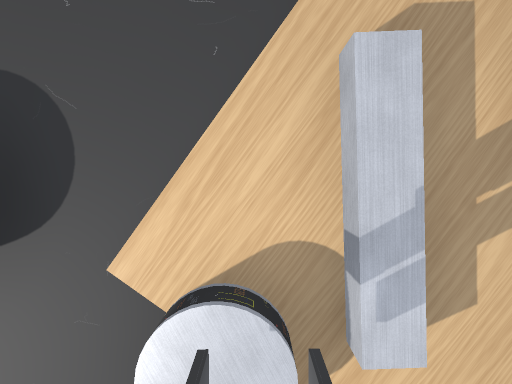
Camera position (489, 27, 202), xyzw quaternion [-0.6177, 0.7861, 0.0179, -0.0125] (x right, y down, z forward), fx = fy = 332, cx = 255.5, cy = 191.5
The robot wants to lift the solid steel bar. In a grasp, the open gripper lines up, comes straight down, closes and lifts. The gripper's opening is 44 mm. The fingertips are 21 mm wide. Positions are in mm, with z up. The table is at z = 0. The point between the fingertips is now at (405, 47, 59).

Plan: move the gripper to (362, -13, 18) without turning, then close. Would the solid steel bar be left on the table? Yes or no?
Yes

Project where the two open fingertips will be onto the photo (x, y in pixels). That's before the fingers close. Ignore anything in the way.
(340, 378) and (417, 377)

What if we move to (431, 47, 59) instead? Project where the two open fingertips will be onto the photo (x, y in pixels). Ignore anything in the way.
(194, 315) and (294, 314)

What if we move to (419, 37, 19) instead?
(230, 303) and (308, 302)
